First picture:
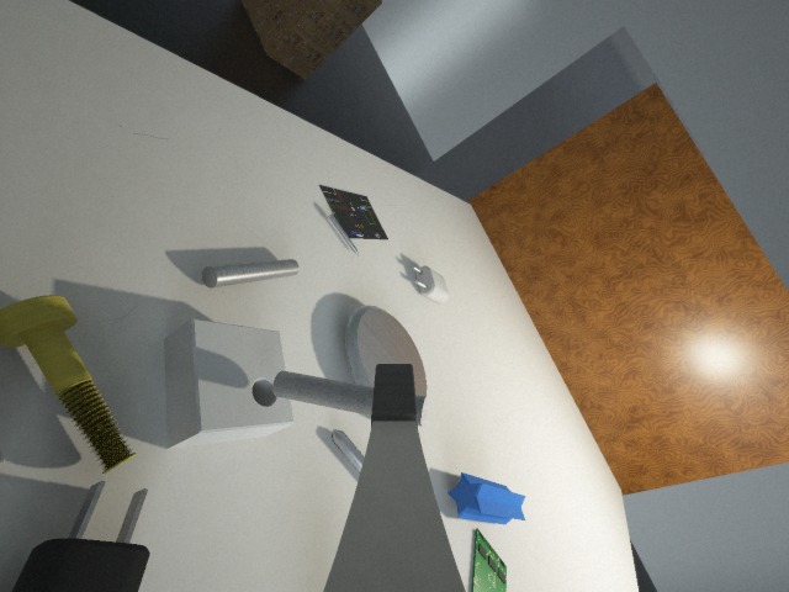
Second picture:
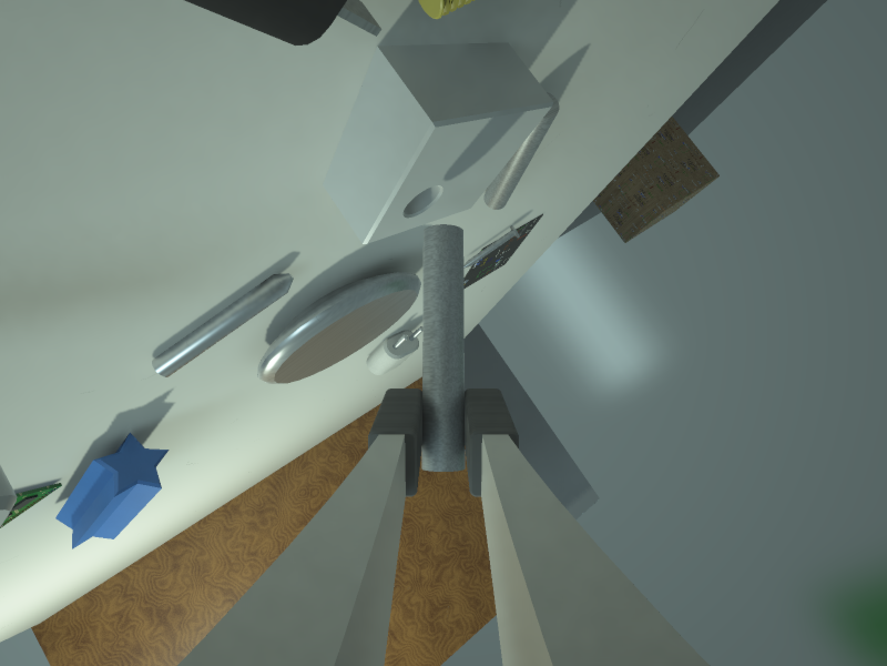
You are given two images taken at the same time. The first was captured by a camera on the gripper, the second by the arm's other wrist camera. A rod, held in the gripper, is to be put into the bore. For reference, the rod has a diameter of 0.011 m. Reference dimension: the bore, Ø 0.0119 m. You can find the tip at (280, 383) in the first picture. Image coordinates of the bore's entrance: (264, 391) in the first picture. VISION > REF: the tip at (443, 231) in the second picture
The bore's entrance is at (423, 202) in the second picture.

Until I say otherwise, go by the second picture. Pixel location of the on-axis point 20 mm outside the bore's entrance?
(464, 260)

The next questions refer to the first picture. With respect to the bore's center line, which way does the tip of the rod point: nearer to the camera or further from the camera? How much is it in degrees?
Nearer, 8.5°

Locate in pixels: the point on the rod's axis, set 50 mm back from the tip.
(392, 405)

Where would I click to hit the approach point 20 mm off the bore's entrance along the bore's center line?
(295, 375)

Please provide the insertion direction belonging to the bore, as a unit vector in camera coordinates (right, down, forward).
[-0.79, 0.44, 0.43]

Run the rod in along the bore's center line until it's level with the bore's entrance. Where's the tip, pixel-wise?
(265, 391)

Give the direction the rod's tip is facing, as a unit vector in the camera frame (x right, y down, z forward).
[-0.95, -0.10, 0.28]

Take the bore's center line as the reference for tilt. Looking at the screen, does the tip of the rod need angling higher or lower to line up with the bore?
Lower

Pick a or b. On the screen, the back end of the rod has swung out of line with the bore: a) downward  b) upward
a

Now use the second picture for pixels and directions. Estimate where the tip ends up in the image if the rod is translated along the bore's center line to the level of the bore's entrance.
(423, 202)

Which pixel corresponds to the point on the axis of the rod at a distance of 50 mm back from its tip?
(443, 417)
